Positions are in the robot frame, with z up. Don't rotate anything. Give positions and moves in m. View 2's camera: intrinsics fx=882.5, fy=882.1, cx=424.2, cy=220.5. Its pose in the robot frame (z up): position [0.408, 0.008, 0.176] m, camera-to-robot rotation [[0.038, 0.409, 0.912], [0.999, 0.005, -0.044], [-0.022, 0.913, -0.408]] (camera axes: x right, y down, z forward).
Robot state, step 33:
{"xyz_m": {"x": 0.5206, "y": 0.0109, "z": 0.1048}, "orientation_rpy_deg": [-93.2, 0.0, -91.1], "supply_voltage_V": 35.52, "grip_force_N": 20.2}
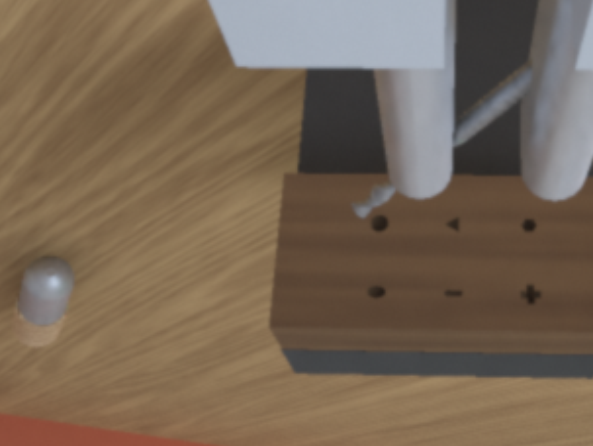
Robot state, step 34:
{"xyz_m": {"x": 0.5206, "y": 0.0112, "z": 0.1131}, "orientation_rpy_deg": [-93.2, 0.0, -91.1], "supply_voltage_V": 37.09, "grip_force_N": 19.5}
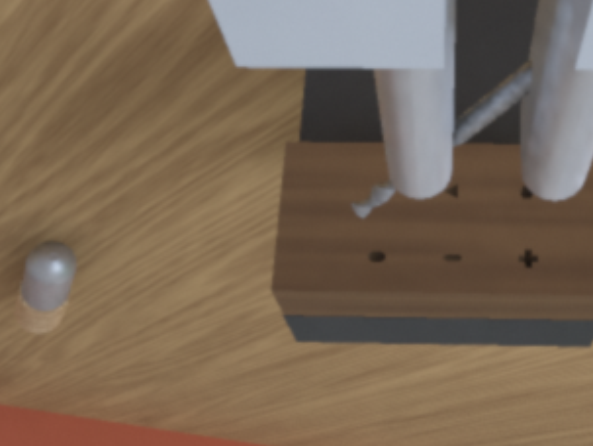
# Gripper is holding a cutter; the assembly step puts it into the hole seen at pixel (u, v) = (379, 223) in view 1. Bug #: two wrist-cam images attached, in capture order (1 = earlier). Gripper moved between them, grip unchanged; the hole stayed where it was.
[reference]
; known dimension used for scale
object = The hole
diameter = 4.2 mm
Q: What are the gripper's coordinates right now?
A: {"x": 0.5206, "y": 0.0112, "z": 0.1131}

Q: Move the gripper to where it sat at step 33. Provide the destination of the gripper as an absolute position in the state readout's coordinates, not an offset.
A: {"x": 0.5206, "y": 0.0109, "z": 0.1048}
